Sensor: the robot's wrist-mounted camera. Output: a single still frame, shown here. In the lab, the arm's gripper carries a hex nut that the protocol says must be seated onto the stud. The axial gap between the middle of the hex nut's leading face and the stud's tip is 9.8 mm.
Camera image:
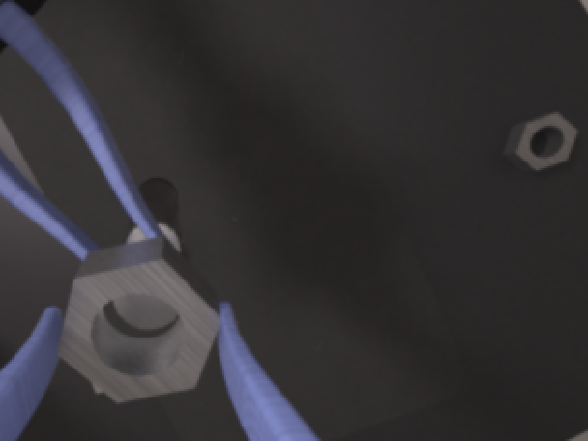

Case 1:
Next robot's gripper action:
Move the hex nut 1.9 mm right and 2.9 mm farther from the camera. Then push it straight on.
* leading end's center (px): [142, 303]
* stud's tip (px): [148, 299]
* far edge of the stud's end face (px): [145, 328]
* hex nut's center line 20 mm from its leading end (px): [138, 335]
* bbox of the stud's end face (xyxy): [115, 267, 181, 328]
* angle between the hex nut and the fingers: 0 deg
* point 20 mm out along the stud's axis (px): [146, 328]
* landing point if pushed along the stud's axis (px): [143, 290]
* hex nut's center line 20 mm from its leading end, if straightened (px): [138, 335]
